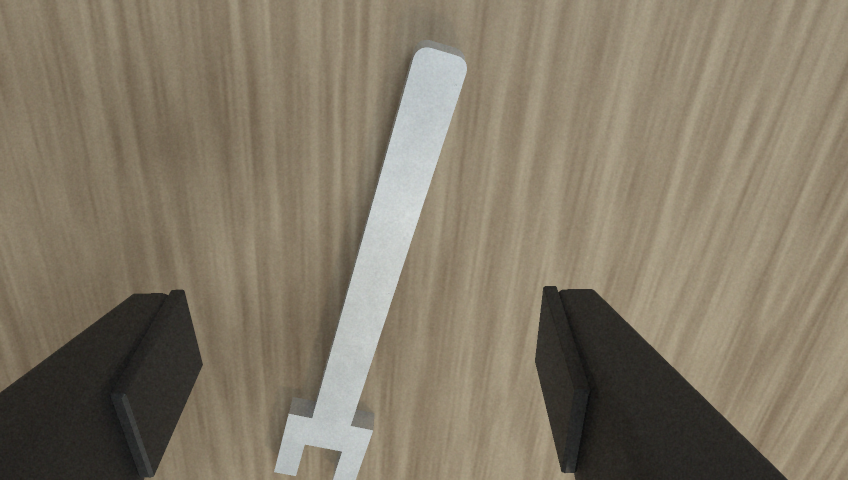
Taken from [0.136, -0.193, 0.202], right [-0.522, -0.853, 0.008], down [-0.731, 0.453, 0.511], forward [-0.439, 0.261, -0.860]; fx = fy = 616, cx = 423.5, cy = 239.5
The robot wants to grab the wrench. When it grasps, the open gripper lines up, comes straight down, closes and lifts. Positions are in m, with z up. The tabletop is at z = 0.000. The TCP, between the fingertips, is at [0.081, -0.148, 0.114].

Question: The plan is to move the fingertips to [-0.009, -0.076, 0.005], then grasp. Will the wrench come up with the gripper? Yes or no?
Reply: Yes

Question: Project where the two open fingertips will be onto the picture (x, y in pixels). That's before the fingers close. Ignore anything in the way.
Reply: [290, 377] and [435, 375]

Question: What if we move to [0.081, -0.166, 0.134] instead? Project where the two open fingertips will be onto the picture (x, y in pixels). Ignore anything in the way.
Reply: [247, 359] and [671, 354]
